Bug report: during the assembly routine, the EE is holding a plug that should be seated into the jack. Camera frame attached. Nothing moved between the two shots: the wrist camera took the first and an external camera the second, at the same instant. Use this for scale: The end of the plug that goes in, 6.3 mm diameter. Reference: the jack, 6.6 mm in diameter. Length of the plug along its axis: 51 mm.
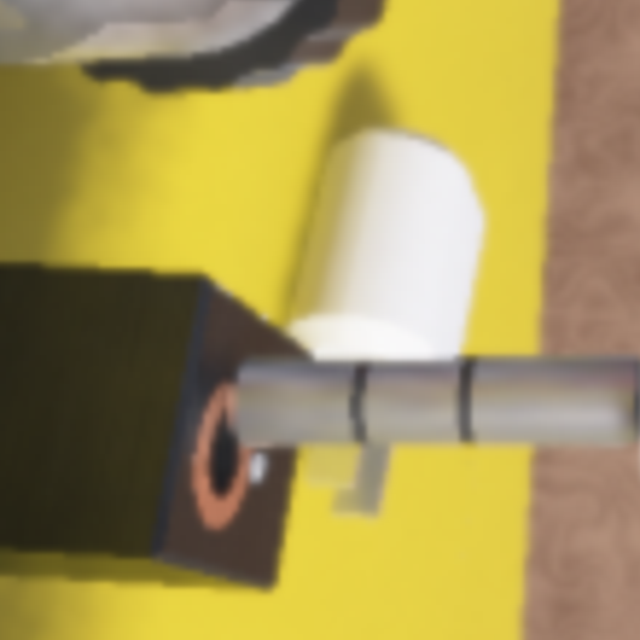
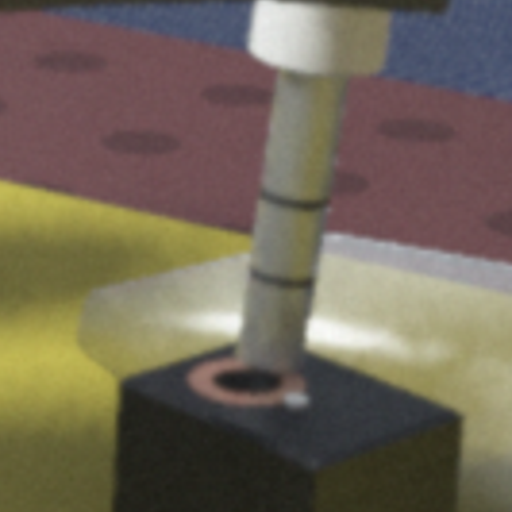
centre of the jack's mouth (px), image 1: (225, 452)
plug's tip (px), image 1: (235, 402)
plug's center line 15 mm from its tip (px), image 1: (444, 400)
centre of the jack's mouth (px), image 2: (247, 382)
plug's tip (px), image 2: (268, 367)
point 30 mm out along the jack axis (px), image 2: (266, 67)
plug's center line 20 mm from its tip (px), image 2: (300, 162)
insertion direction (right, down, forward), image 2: [-0.02, 0.94, 0.34]
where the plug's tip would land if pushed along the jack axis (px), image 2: (267, 370)
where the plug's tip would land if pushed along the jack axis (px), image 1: (230, 401)
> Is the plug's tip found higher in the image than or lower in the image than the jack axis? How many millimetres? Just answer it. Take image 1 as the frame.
3.6 mm higher
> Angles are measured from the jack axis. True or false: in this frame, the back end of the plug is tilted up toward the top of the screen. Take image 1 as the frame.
True
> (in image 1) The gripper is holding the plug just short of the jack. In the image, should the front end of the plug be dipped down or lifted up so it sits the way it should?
up
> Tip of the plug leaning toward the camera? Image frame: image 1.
Yes
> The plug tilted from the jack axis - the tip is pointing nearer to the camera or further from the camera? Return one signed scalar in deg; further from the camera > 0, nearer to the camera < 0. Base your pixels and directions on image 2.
-1
